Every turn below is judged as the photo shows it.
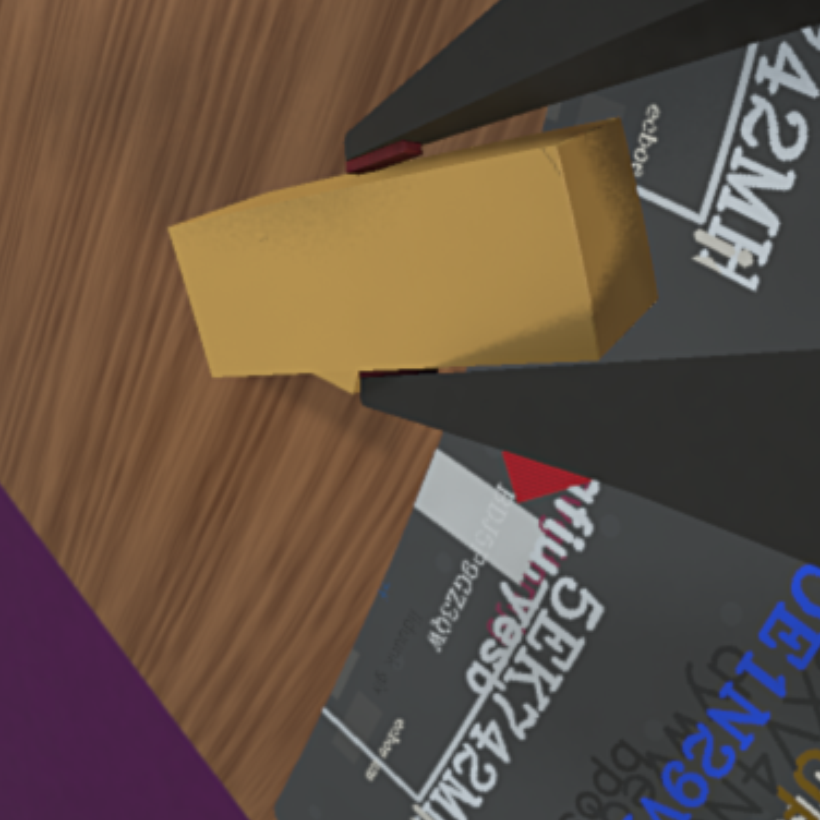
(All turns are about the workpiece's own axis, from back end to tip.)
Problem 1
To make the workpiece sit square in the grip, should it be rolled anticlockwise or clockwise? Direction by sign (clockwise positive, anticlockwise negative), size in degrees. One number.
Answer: 20
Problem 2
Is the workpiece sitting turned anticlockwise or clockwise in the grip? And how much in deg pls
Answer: 20° anticlockwise
